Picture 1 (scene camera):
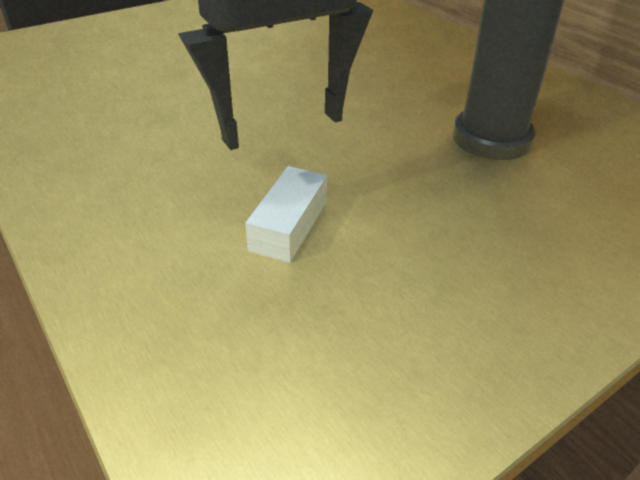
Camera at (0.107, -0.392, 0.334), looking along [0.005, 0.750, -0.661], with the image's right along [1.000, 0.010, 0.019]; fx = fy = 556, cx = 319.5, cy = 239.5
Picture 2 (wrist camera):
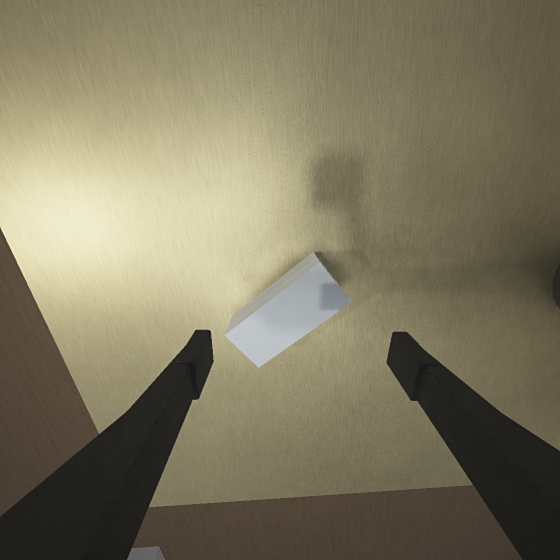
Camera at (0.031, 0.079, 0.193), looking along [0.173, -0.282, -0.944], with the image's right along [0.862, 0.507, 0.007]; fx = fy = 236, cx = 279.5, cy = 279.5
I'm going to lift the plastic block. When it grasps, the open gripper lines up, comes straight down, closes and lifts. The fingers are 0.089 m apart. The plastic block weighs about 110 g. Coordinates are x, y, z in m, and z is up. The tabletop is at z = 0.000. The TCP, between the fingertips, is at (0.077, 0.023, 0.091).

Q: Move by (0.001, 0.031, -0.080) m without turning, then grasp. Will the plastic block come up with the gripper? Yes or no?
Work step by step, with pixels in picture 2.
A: Open fingertips: (256, 257) and (369, 258)
Their height above the table: 0.012 m
Way in: clear.
The fingers overlap it by 0.021 m from their tips.
They meet a corner or a slope.
That's too steep for friction to hold.
Answer: No
